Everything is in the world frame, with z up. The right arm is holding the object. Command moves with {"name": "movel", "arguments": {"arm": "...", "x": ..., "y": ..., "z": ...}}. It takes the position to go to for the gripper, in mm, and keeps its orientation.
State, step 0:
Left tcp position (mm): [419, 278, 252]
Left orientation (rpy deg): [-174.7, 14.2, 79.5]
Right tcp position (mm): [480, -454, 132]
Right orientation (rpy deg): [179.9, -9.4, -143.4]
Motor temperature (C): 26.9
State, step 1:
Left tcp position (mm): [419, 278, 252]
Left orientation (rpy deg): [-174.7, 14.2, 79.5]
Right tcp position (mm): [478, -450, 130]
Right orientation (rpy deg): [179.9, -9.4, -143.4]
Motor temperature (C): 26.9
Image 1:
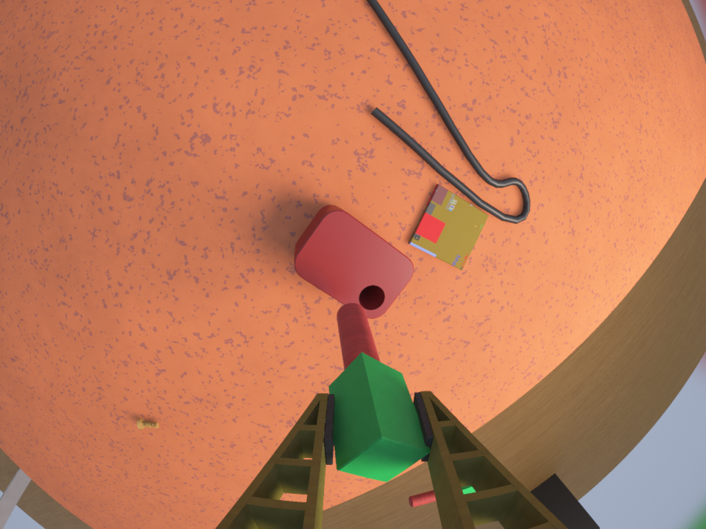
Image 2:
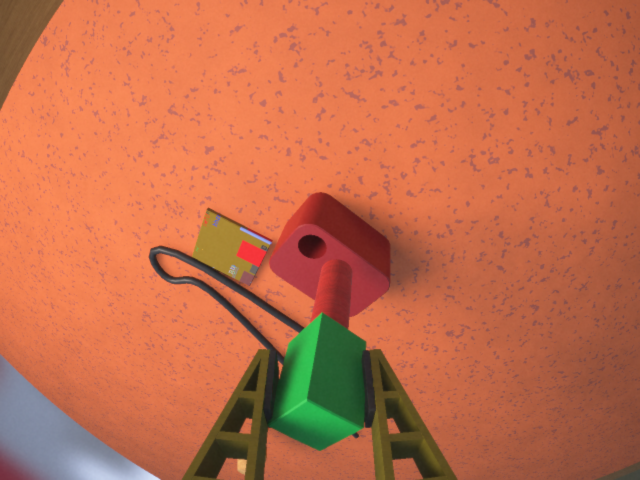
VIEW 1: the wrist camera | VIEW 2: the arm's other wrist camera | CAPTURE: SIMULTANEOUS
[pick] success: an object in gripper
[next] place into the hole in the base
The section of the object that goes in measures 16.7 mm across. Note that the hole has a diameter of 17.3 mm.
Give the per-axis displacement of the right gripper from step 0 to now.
[-2, 4, -2]

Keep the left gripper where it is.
{"name": "movel", "arguments": {"arm": "left", "x": 419, "y": 278, "z": 252}}
